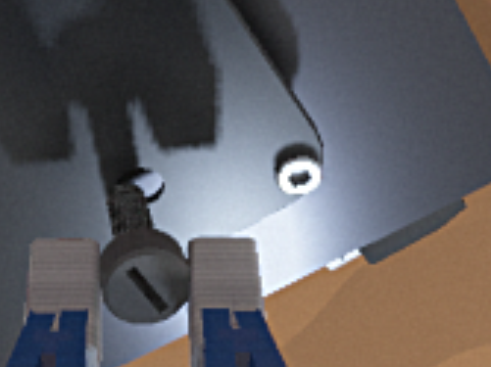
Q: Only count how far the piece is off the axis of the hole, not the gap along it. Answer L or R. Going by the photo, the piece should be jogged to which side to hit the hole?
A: R

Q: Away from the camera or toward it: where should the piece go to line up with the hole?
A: Toward it

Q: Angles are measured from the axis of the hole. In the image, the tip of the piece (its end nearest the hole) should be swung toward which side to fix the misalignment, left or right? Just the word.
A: right

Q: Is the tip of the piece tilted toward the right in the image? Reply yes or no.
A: no

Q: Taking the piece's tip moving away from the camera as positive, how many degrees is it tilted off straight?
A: 9°

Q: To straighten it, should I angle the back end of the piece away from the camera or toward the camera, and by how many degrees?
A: Away from the camera, 9 degrees

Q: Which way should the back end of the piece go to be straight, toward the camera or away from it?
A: Away from the camera, by 9°.
